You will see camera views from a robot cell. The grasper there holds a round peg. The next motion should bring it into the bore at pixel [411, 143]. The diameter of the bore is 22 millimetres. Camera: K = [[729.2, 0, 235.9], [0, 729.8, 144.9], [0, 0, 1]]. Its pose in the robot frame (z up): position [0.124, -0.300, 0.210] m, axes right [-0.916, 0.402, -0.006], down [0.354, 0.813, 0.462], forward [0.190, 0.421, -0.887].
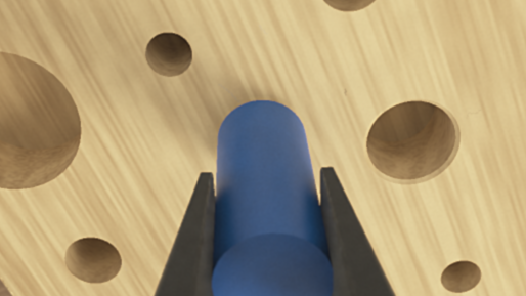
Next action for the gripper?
Move the round peg 35 mm right and 12 mm away from the camera. Then guide it straight in.

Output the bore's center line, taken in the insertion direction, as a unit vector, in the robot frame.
[0.00, 0.00, -1.00]

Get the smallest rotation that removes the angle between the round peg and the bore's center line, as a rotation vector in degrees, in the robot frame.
[0, 1, 0]

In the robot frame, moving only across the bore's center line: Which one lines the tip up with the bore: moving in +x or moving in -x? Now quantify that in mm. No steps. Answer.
-x, 33 mm

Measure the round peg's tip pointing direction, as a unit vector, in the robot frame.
[0.01, -0.01, -1.00]

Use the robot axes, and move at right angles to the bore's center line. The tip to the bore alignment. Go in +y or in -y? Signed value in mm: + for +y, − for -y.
17

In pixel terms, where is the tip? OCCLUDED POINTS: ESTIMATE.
(261, 140)

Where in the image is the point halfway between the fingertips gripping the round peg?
(267, 197)

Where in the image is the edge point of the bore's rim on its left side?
(367, 154)

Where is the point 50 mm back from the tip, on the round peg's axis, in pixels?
(271, 267)

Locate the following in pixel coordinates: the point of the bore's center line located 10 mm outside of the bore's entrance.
(420, 162)

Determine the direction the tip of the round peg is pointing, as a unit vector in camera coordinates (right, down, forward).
[-0.01, -0.46, 0.89]

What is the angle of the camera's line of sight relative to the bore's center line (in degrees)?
30°

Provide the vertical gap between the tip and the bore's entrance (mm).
3 mm

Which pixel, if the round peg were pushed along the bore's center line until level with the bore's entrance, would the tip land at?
(261, 135)
